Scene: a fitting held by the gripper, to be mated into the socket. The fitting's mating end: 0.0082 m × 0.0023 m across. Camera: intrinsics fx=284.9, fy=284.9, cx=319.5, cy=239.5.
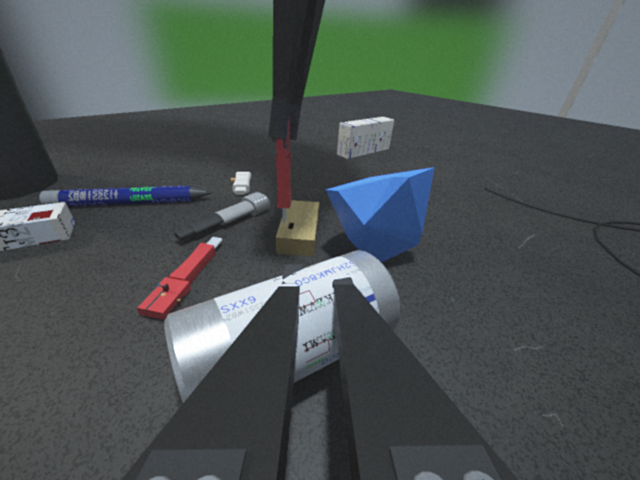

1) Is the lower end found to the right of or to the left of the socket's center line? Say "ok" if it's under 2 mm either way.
left
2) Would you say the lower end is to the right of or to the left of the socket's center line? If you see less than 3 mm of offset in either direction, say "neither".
left
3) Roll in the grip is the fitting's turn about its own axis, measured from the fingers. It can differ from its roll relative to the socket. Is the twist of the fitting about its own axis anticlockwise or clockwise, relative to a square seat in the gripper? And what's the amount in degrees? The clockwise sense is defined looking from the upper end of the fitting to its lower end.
Can't tell exactly from this view: somewhere between 13.0° clockwise and 28.0° anticlockwise. A closer look or another angle would help.
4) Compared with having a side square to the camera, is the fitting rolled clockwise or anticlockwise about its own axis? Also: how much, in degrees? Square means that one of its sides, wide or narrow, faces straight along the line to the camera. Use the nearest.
Hard to tell from this view: probably between 25.0° clockwise and 16.0° anticlockwise. I'd look again from closer, or from another side.
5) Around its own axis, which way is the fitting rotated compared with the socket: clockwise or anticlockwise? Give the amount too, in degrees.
Unclear from this view: somewhere between 12.0° clockwise and 29.0° anticlockwise. A closer look or another angle would help.
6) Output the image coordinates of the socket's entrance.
(291, 225)
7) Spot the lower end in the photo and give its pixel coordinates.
(284, 220)
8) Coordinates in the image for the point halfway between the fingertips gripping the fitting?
(283, 138)
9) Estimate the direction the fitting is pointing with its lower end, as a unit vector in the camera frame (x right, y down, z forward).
[-0.05, 0.82, 0.57]
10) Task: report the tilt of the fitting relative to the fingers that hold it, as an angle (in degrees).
15.7°
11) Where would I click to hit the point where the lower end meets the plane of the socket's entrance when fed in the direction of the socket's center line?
(284, 226)
